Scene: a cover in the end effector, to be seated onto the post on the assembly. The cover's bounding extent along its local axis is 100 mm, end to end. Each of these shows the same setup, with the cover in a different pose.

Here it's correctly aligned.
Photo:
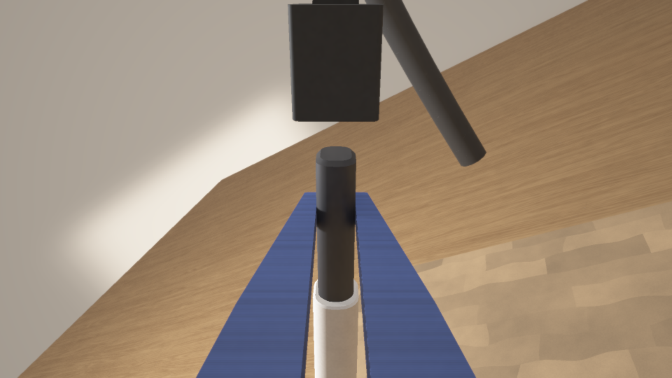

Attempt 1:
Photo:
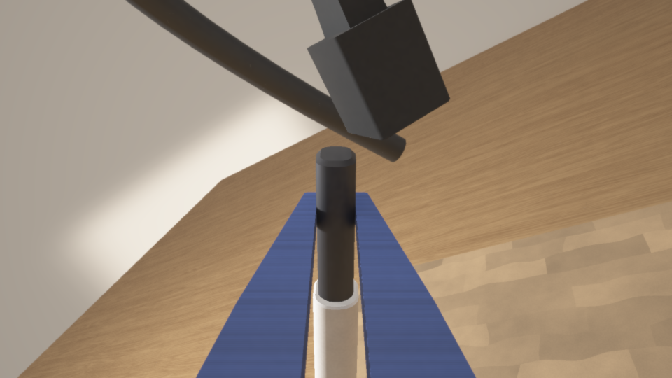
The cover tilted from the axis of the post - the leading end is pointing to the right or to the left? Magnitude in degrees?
26.3° right
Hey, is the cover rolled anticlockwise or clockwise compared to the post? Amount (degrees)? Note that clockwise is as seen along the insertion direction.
21.9° anticlockwise
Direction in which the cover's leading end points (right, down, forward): [0.44, 0.83, 0.33]

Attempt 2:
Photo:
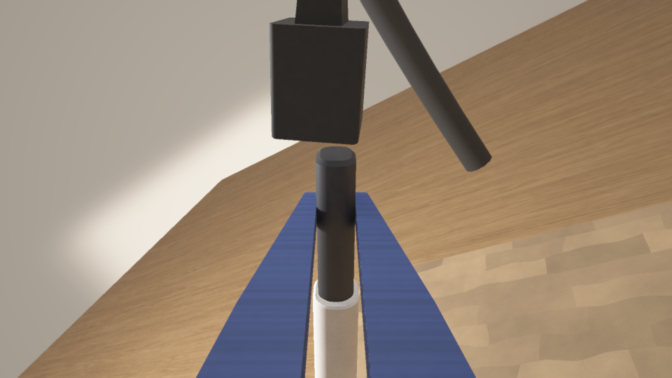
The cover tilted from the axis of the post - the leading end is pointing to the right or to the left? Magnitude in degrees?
2.4° left
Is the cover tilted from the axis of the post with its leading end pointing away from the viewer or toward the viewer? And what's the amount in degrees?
1.3° away
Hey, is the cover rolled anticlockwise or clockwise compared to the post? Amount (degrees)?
5.3° clockwise
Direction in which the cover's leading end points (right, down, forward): [-0.04, 0.91, 0.42]

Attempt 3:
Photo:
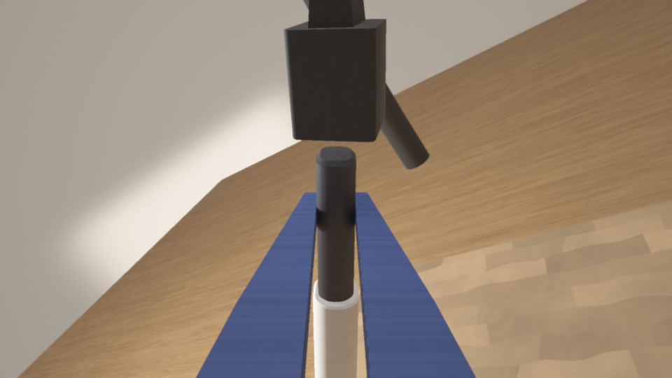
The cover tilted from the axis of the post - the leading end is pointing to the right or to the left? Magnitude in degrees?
2.3° right
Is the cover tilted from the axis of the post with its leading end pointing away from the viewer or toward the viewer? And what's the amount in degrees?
2.0° away
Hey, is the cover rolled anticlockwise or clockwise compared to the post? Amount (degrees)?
11.3° clockwise
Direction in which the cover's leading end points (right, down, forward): [0.04, 0.90, 0.43]

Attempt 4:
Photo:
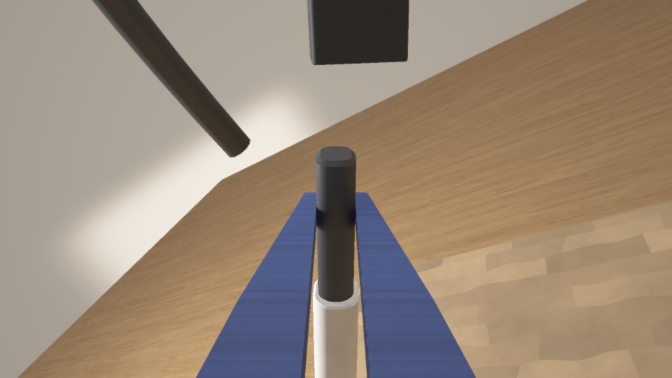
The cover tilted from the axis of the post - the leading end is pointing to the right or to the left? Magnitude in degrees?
1.9° right
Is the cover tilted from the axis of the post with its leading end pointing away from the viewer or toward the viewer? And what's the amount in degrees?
2.8° toward
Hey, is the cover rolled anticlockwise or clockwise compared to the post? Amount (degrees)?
4.9° anticlockwise
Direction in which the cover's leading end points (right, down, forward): [0.03, 0.94, 0.35]

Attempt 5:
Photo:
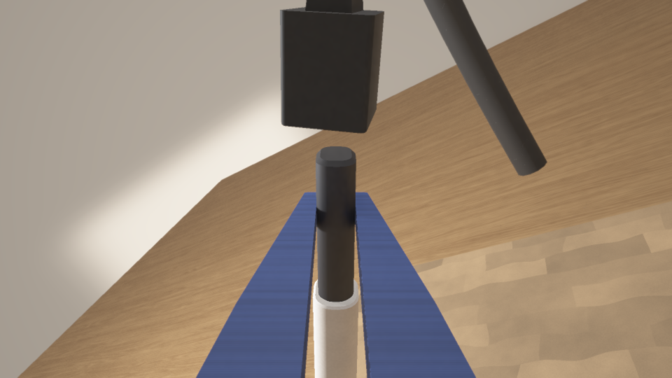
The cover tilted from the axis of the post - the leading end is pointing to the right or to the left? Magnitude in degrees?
2.4° left
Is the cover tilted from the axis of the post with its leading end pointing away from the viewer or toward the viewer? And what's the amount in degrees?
1.3° away
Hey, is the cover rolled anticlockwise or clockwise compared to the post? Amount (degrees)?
10.3° clockwise
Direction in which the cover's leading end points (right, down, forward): [-0.04, 0.91, 0.42]

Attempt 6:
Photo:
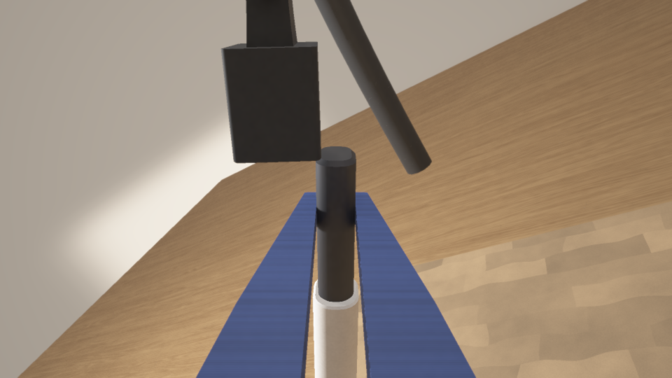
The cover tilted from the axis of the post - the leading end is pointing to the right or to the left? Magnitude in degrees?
1.2° right
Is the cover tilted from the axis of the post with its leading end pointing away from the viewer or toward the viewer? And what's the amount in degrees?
2.3° toward
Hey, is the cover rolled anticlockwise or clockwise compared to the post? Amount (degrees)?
2.5° anticlockwise
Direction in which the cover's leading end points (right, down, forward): [0.02, 0.93, 0.36]

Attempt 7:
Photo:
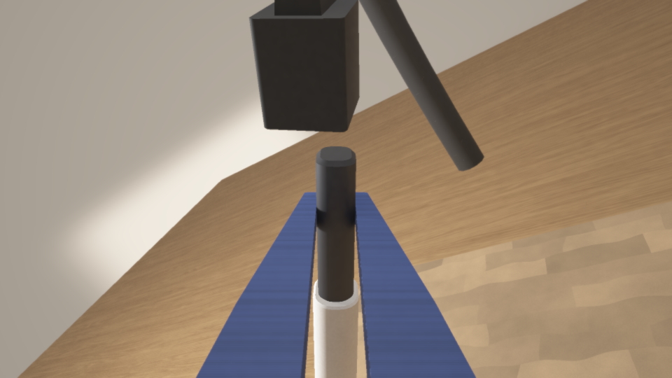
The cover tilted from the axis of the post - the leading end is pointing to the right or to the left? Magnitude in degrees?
2.5° right
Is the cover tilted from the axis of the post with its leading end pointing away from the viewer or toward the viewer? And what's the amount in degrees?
8.9° away
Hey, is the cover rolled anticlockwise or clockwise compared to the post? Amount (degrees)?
9.7° clockwise
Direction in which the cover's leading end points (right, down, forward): [0.04, 0.84, 0.53]
